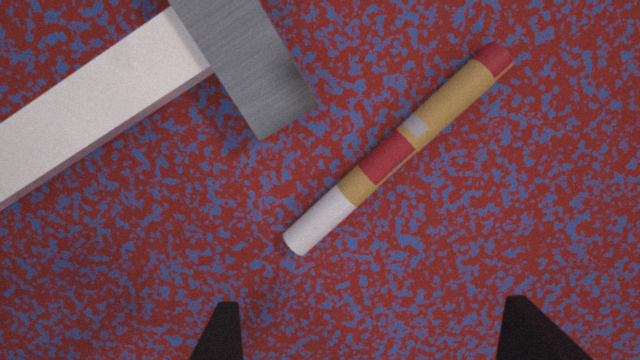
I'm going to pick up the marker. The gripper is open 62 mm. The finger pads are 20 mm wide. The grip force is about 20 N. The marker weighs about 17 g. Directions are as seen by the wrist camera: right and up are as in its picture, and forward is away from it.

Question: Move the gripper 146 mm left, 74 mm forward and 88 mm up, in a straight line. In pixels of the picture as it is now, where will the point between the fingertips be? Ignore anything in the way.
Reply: (23, 66)

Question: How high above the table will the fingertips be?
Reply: 13 mm

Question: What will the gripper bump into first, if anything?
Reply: The hammer

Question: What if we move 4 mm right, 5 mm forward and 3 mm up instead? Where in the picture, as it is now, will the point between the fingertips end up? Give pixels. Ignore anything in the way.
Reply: (383, 313)

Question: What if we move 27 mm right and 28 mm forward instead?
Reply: (444, 295)

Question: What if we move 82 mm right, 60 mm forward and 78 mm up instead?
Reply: (549, 78)
